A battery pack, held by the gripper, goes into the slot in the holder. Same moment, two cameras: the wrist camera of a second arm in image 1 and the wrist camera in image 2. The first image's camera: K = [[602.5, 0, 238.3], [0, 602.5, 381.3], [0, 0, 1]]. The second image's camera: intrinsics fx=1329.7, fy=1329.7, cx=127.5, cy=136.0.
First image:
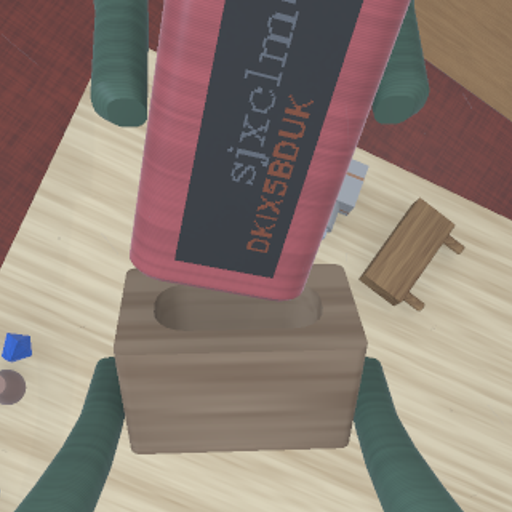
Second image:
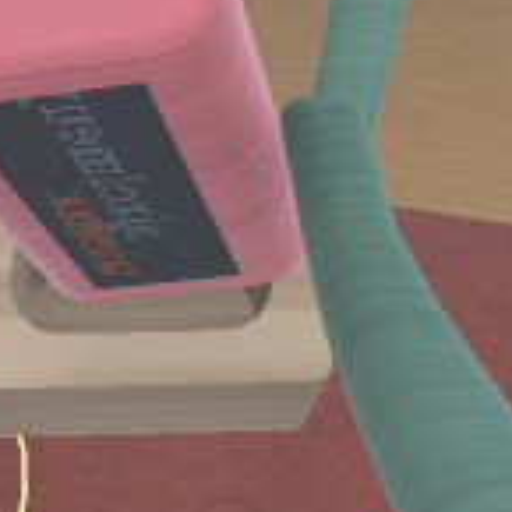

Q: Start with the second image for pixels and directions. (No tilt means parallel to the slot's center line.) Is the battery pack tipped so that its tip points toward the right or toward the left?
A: Its tip points toward the right.

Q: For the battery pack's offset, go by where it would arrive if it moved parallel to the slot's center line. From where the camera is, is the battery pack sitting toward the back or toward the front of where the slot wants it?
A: back

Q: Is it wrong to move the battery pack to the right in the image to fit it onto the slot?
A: Yes
